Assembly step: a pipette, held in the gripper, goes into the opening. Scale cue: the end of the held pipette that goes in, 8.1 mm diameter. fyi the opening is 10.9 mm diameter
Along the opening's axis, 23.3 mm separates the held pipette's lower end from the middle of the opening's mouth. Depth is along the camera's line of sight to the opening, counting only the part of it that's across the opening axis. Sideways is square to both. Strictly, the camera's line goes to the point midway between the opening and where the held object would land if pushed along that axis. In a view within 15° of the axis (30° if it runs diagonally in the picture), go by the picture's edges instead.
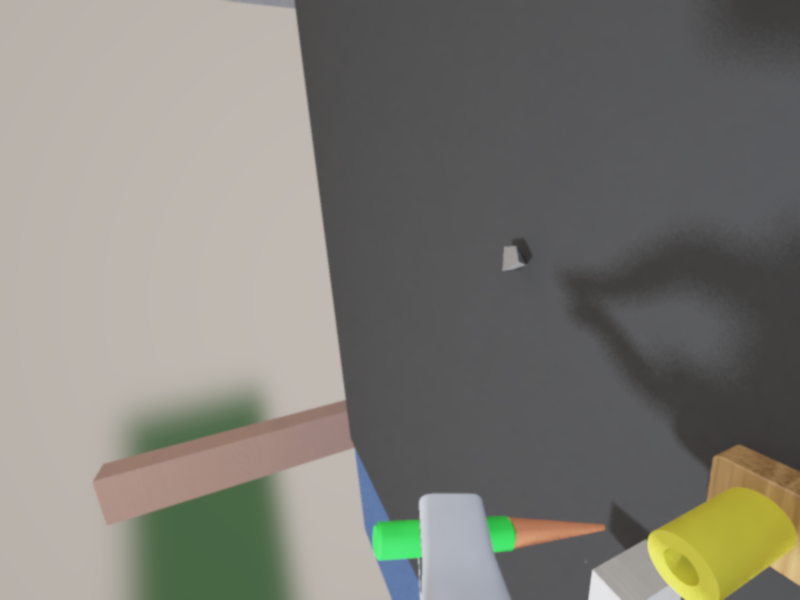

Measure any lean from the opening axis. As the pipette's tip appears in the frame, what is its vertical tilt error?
Tip tilted down
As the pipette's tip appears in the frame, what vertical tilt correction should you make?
Tip tilted up
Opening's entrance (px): (680, 567)
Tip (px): (603, 527)
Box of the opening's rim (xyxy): [663, 548, 699, 586]
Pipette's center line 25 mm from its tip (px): (534, 531)
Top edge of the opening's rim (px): (666, 548)
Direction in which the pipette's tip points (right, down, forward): [0.97, 0.09, 0.23]
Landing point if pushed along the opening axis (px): (652, 501)
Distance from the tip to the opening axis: 20.0 mm
